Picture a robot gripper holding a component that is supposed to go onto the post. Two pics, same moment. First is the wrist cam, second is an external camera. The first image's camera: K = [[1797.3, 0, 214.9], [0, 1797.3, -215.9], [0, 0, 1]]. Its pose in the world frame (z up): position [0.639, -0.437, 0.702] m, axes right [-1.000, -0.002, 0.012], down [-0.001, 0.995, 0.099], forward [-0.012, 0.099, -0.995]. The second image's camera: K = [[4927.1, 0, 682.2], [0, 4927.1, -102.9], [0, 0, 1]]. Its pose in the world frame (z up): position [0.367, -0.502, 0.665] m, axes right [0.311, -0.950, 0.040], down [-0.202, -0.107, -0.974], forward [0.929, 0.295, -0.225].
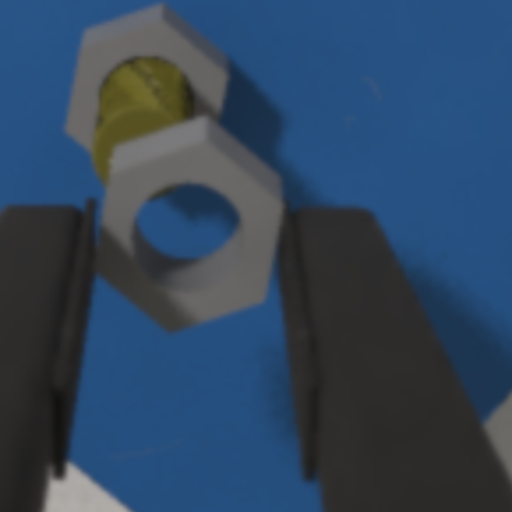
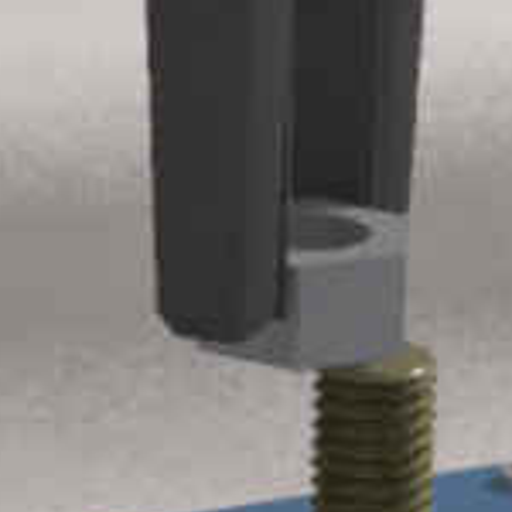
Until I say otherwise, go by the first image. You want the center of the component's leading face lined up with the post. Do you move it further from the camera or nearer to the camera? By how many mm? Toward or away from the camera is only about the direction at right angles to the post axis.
3.3 mm nearer
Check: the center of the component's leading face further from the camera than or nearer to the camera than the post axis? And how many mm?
3.3 mm further
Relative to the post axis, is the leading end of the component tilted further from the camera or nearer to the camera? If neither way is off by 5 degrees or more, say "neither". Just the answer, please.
neither
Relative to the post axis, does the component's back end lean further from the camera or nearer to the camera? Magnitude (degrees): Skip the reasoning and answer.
0 degrees
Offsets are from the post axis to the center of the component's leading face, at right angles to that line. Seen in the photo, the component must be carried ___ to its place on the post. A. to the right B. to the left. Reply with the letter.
B
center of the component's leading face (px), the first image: (188,206)
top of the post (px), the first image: (141,154)
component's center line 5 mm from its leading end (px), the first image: (188,229)
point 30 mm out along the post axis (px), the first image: (126,304)
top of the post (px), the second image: (375,356)
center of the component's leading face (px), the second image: (303,336)
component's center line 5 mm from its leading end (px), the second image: (304,259)
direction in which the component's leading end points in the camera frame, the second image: [-0.04, 0.97, 0.22]
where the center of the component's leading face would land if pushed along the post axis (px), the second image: (302,365)
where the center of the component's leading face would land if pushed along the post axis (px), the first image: (188,198)
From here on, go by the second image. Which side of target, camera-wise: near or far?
Near.
